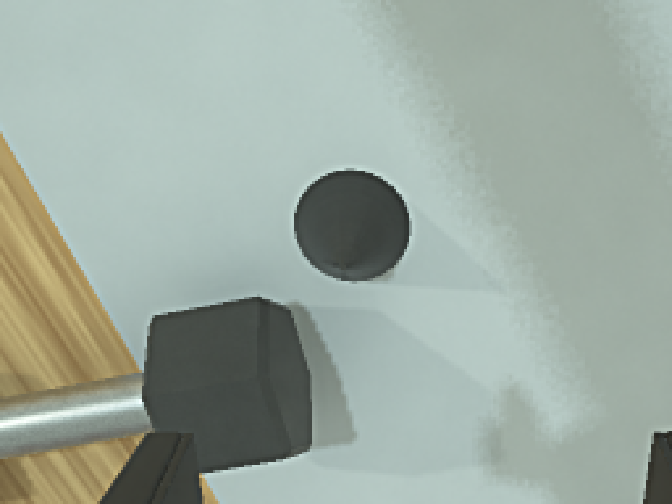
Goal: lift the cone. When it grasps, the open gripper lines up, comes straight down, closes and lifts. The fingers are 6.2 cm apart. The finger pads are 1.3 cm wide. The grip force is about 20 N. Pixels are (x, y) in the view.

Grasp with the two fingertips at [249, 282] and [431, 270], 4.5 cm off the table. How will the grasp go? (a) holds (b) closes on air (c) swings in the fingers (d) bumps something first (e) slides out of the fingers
b
